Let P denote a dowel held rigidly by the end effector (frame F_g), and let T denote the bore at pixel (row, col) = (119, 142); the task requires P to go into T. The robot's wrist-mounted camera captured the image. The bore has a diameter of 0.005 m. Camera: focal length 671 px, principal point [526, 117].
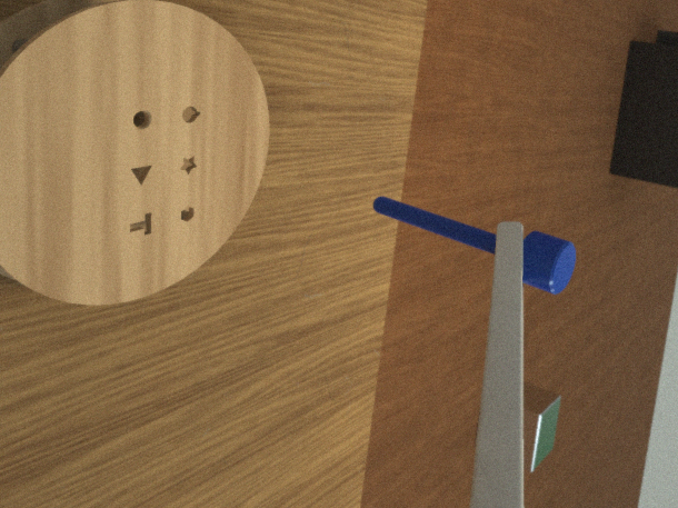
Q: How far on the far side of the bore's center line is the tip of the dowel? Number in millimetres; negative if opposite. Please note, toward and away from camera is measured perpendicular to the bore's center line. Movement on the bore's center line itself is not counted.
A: 4.3

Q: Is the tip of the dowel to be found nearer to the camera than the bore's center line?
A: No

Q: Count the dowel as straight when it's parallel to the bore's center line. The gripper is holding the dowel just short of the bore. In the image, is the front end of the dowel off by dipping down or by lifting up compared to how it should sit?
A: up

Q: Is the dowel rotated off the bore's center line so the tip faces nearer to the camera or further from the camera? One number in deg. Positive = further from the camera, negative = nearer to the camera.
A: 2

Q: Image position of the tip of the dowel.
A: [375, 202]

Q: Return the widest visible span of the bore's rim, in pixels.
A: 17

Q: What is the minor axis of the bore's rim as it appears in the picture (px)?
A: 15

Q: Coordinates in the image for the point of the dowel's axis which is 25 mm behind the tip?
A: [457, 231]

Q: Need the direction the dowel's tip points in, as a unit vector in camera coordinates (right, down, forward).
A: [-0.86, -0.20, 0.47]

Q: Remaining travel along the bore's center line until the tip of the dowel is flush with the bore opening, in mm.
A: 86.8 mm

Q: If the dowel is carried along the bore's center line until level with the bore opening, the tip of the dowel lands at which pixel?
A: [149, 139]
